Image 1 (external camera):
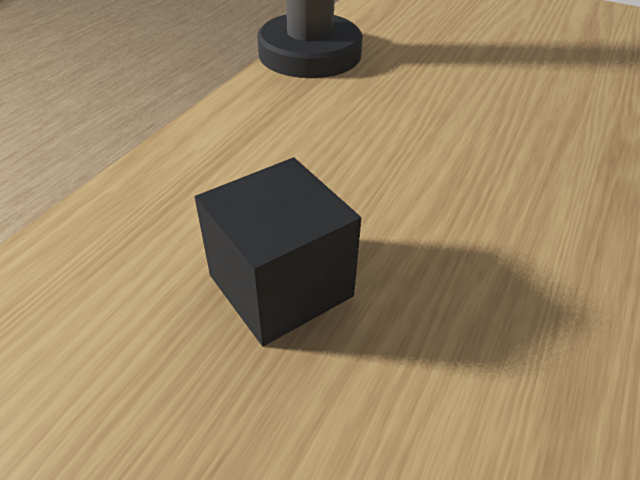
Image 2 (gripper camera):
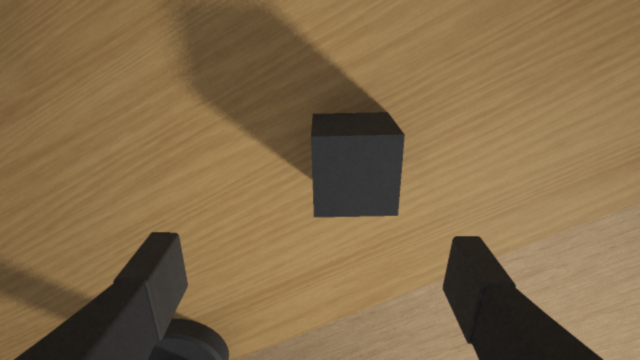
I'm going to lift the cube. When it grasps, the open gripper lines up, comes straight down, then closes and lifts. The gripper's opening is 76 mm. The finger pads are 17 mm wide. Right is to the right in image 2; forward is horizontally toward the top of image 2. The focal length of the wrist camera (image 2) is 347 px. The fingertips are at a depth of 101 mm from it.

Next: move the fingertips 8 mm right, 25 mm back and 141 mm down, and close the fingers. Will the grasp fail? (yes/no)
yes

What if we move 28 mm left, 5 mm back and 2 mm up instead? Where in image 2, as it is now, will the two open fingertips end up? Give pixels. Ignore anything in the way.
(87, 279) and (350, 282)

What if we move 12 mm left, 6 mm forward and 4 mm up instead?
(129, 251) and (409, 255)

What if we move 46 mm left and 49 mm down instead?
(114, 186) and (296, 189)

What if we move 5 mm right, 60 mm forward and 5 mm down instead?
(171, 33) and (501, 39)
